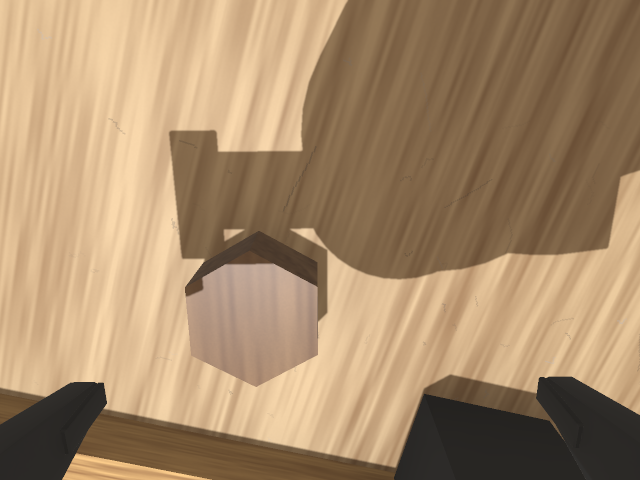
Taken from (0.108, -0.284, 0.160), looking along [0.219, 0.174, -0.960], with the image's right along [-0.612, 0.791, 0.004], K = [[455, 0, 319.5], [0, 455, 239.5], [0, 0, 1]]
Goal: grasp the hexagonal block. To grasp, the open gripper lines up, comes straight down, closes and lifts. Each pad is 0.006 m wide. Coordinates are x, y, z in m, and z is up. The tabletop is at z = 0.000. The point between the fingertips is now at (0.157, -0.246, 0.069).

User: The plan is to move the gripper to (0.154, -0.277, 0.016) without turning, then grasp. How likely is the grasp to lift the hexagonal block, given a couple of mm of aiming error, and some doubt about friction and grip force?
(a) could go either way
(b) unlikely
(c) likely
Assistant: b

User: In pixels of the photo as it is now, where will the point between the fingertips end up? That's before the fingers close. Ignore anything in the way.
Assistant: (250, 235)
